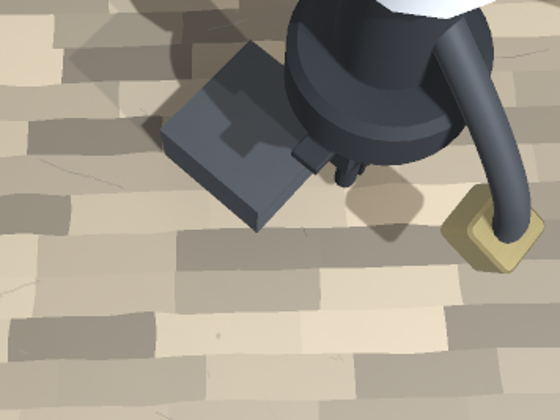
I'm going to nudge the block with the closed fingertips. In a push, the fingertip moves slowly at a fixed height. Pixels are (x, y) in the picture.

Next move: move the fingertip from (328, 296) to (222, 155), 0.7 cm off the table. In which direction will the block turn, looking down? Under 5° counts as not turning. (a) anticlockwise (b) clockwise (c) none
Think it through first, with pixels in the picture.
In the picture, it goes mostly up.
The center of mass is at (253, 136). Projected to the push's height, it's at (253, 143).
The push's line passes left of the center of mass.
Pushing up, left of the center of mass, turns it clockwise.
Answer: b
